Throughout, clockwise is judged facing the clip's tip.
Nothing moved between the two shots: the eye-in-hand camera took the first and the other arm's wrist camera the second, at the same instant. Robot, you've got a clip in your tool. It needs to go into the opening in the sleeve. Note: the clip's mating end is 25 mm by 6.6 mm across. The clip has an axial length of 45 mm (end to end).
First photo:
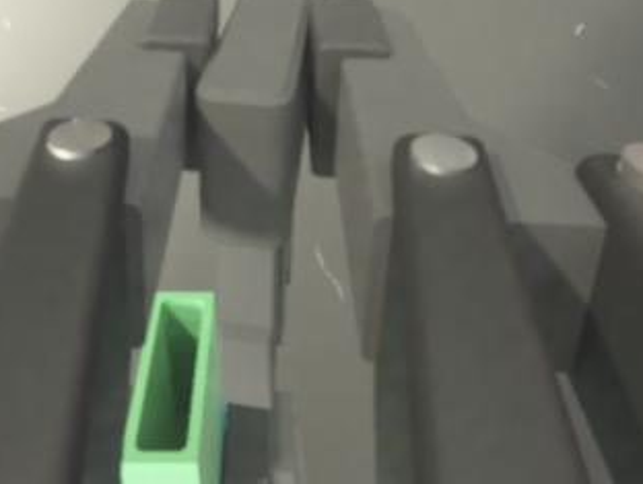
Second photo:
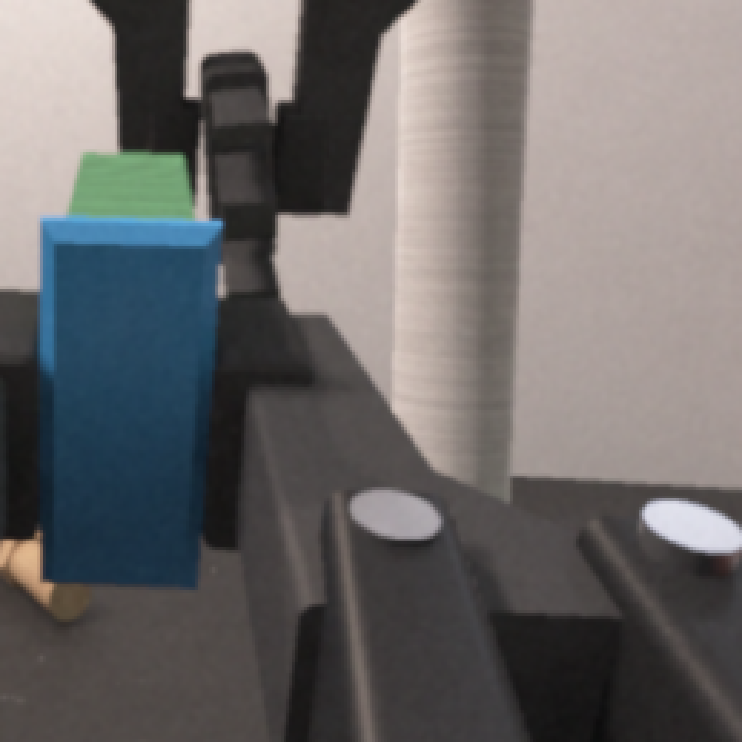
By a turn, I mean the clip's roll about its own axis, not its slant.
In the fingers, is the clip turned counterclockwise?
yes
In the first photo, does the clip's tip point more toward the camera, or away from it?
away
